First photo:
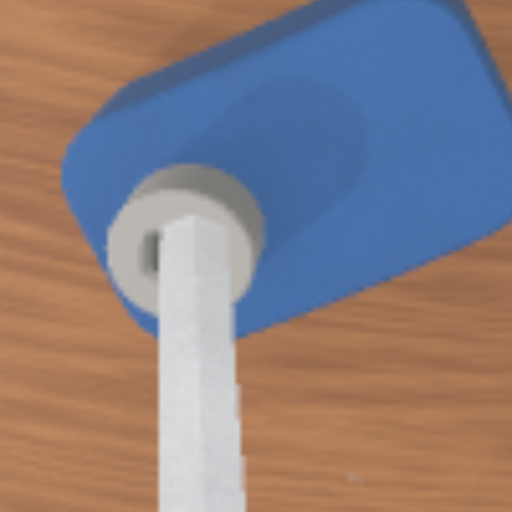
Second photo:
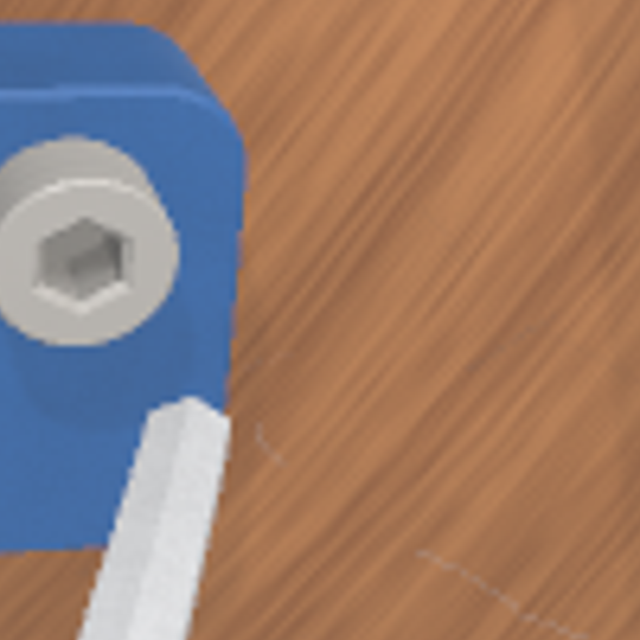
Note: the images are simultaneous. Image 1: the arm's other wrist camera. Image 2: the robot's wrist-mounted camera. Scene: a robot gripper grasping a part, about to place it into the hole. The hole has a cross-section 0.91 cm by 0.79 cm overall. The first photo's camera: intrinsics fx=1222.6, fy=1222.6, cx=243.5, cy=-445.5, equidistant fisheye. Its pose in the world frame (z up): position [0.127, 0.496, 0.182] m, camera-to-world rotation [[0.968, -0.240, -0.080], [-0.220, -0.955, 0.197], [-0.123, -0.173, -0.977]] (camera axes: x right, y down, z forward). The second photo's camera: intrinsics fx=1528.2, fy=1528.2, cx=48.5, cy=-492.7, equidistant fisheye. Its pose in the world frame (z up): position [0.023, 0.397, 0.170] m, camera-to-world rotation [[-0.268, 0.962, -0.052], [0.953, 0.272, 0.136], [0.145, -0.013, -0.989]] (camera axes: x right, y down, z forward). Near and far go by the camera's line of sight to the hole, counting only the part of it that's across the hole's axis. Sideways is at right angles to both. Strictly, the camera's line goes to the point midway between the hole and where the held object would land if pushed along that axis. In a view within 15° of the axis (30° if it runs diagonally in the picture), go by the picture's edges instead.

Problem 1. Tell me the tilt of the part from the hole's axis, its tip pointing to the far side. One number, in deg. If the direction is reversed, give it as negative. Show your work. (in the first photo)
Tip at (192, 238)
30 mm back along its center line: (198, 434)
If it were straight, that would be at (137, 355)
The difference has a component of 59.2 px to the far side
At about 8.94 px/mm, that's 59.2 / 8.94 = 6.6 mm
Its rear end leans asin(6.6 / 30) = 13° that way, so its tip points to the near side
=> -13
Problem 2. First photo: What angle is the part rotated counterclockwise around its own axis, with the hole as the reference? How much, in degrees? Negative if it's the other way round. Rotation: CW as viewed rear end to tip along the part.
0
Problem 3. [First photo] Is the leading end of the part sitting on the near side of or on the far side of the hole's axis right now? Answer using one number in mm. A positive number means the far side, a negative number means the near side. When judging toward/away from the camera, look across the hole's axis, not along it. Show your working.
The first photo: tip at (192, 238), hole at (179, 258)
The second photo: tip at (189, 430), hole at (83, 267)
Let g be the gap along the axis, d the offset away from the first photo's camera, and s the offset to the right in the first photo
s ≈ 0.4 mm
In the first photo it looks -2.7 mm out along the axis: 0.42 g + 0.91 d = -2.7
In the second photo it looks 18.1 mm out along the axis: 0.49 g - 0.81 d + 0.32 s = 18.1
Solving: g = 18.0 mm, d = -11.3 mm
=> -11.3
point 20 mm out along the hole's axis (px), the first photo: (148, 322)
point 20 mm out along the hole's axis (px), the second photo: (121, 368)
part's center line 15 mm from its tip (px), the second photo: (165, 524)
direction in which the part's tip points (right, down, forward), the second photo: [0.21, 0.01, 0.98]
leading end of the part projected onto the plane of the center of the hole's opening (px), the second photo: (149, 337)
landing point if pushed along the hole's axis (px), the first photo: (216, 187)
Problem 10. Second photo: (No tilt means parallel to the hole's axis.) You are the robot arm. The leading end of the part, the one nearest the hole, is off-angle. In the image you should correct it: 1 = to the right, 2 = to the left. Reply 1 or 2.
2
